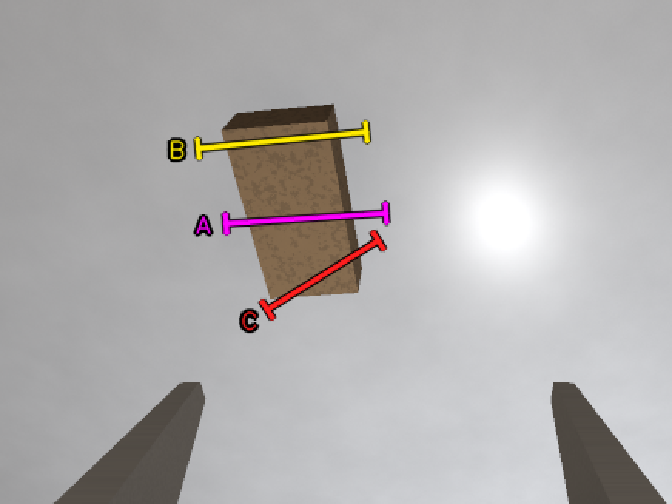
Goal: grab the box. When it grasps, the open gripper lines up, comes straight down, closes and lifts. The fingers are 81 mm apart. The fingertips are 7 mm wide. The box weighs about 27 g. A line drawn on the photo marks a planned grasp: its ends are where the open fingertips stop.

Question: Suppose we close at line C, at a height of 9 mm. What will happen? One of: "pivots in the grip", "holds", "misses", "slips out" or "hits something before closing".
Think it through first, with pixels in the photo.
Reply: Open fingertips: [267, 309] and [378, 240]
Way in: clear.
The fingers overlap it by 14 mm from their tips.
They meet a corner or a slope.
That's too steep for friction to hold.
Answer: slips out
